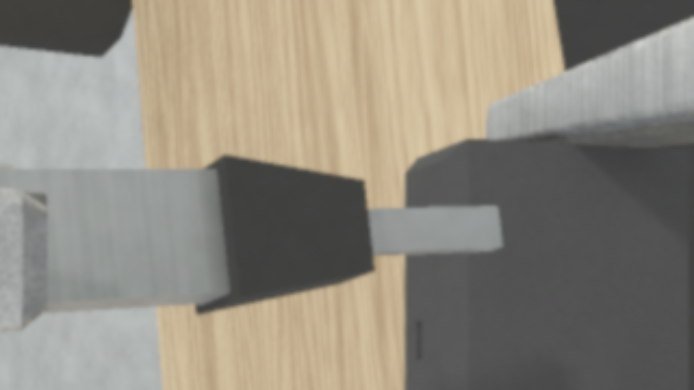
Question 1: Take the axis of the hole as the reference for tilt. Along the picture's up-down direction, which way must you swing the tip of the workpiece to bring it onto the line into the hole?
Downward
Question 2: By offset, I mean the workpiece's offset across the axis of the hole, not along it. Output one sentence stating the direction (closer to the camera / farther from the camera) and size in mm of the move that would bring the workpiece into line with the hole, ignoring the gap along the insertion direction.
Move it 26.1 mm farther from the camera.
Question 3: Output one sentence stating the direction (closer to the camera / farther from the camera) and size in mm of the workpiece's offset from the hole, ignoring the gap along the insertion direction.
The workpiece is 26.1 mm closer to the camera.
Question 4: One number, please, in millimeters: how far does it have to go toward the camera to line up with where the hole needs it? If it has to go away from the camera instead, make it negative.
-26.1 mm
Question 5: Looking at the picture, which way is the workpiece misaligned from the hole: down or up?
Up
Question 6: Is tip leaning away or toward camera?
away
